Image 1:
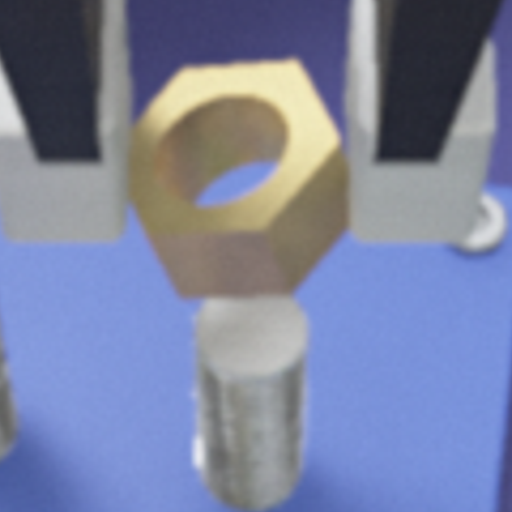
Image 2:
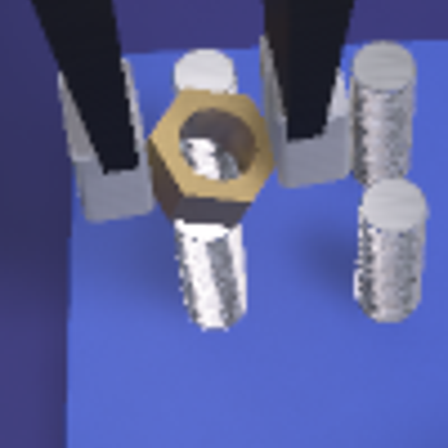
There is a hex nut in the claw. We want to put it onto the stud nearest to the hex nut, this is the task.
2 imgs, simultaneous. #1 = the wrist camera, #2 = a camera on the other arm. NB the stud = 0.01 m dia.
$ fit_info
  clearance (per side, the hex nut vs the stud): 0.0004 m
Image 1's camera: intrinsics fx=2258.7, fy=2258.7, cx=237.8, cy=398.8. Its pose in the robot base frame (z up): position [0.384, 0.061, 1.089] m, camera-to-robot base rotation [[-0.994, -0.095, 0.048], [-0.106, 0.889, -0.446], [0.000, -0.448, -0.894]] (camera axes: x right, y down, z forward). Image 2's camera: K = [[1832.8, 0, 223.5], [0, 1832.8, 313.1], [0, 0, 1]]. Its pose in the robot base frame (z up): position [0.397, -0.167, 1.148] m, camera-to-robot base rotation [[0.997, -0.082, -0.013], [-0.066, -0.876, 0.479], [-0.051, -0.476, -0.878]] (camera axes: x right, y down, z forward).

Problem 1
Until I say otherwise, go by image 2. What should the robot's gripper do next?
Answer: Tilt the hex nut's tail end 17.7° left and 7.2° to the far side, pivoting on its bottom. Move the hex nut 2 mm to the far side. Then guide it straight on.
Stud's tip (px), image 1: (251, 328)
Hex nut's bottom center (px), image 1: (254, 217)
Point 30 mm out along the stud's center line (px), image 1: (253, 126)
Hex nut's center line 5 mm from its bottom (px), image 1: (235, 176)
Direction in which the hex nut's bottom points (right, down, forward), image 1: [0.29, 0.55, 0.78]
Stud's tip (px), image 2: (205, 212)
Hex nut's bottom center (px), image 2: (201, 173)
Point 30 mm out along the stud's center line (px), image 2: (192, 90)
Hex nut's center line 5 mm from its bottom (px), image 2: (210, 156)
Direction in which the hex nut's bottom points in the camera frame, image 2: [-0.27, 0.38, 0.89]
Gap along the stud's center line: 14 mm
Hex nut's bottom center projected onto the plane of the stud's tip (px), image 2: (207, 225)
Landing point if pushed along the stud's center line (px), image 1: (253, 304)
